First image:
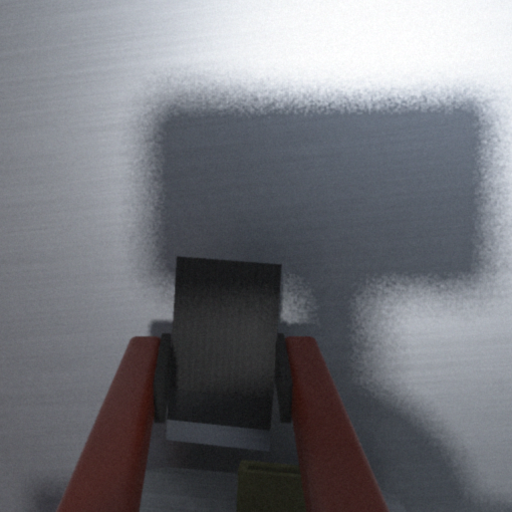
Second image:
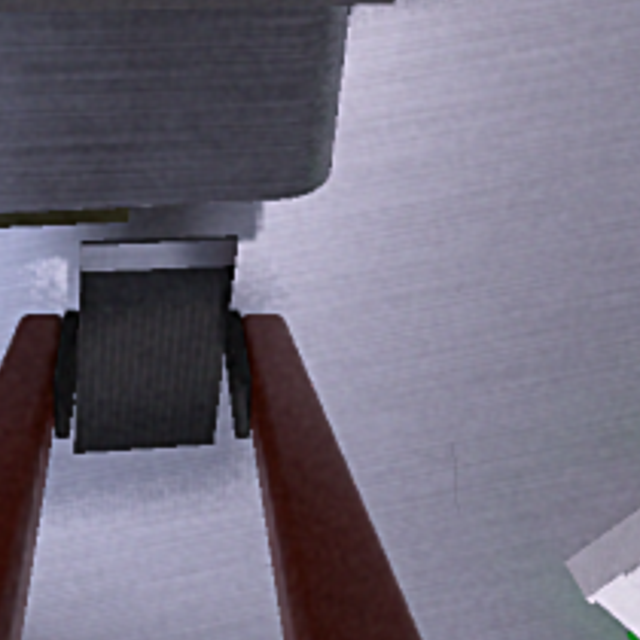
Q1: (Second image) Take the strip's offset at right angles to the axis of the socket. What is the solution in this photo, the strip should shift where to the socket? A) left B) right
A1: A
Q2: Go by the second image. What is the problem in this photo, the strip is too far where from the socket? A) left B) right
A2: B
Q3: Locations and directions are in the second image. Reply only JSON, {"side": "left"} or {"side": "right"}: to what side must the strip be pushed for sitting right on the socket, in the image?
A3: {"side": "left"}
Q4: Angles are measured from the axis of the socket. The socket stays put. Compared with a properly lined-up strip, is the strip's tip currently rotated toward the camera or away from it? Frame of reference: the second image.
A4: The tip is rotated 3° toward the camera.
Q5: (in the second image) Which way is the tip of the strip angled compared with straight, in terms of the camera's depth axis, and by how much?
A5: Toward the camera, 3°
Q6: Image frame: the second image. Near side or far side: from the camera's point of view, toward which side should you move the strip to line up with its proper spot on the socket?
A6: Near side
